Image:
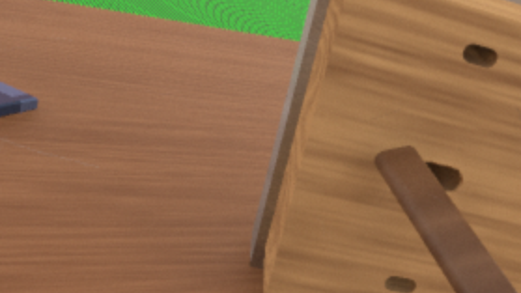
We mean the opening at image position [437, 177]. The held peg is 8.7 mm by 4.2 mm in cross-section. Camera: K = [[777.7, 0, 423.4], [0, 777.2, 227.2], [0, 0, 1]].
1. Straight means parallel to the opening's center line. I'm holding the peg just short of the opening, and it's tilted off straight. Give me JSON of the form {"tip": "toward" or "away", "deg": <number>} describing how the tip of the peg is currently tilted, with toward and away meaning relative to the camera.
{"tip": "toward", "deg": 19}

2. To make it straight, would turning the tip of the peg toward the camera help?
No

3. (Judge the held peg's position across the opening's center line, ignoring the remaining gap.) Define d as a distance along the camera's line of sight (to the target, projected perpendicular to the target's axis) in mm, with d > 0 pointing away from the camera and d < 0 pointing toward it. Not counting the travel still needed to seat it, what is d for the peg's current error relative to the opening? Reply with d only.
-8

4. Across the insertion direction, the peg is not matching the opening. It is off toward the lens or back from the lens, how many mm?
Toward the lens, 8 mm.

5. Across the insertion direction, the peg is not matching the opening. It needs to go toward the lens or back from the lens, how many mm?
Back from the lens, 8 mm.

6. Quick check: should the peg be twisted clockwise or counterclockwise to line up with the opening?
clockwise

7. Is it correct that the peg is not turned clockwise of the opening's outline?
Yes

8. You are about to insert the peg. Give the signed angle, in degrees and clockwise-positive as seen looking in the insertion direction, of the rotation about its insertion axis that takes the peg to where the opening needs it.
+19°

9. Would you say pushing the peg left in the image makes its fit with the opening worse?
Yes

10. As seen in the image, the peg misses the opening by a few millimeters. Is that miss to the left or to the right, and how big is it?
To the left, 6 mm

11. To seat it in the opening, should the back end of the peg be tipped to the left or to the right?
left

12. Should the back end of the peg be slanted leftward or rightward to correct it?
It should be slanted leftward.

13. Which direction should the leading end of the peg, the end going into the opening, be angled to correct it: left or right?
right
